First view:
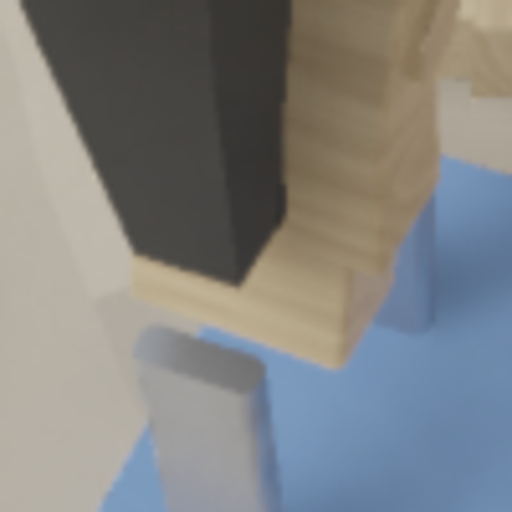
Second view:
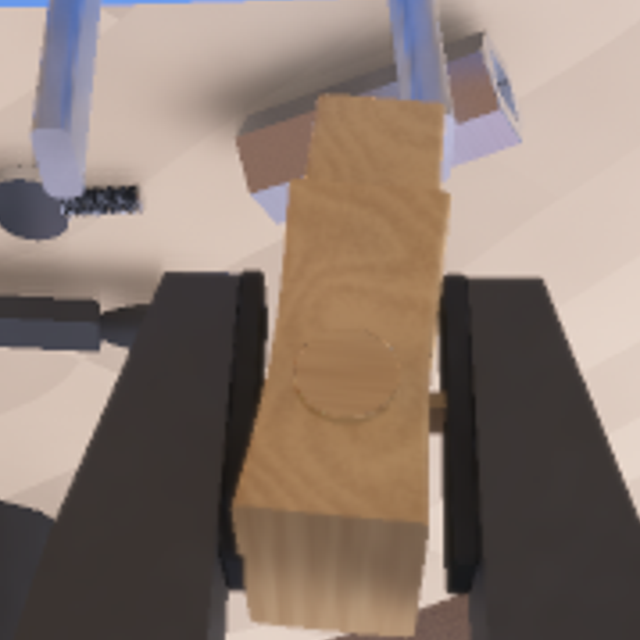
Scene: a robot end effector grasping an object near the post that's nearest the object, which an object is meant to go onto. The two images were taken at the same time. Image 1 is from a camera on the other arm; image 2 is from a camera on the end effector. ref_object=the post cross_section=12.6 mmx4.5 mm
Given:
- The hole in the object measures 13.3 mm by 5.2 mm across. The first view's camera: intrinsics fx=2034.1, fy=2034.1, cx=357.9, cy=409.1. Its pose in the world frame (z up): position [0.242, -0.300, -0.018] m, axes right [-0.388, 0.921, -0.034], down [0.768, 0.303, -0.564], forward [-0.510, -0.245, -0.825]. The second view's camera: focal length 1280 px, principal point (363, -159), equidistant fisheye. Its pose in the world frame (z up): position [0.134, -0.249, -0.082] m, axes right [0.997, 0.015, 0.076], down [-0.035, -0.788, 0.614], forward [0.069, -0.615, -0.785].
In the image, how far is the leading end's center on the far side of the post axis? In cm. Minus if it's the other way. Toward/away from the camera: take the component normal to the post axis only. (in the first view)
0.34
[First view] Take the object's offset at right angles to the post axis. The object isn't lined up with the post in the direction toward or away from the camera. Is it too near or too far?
Too far
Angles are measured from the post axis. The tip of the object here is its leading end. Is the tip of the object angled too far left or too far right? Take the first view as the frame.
Too far left
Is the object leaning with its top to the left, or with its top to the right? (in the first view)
Top to the right
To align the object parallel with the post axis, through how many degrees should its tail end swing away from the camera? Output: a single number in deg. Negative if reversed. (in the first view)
-7
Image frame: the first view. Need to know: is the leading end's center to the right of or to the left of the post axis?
Right
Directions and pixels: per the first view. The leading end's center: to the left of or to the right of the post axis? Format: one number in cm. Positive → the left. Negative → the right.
-0.66
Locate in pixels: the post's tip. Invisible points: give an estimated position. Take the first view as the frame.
(199, 358)
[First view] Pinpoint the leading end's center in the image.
(262, 290)
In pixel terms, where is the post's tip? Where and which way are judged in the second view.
(432, 151)
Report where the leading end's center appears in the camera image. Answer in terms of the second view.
(379, 164)
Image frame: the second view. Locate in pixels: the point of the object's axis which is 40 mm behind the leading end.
(339, 508)
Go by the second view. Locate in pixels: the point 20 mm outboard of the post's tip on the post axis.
(454, 305)
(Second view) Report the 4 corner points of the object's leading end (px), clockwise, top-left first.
(317, 90), (446, 100), (435, 229), (319, 220)
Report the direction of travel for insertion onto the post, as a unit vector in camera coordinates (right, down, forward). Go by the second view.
[-0.08, -0.61, 0.79]
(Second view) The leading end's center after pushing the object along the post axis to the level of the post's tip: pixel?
(375, 132)
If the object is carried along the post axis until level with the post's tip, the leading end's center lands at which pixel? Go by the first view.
(265, 319)
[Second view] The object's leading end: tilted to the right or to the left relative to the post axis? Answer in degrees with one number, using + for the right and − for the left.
9
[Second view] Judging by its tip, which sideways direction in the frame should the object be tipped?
Left
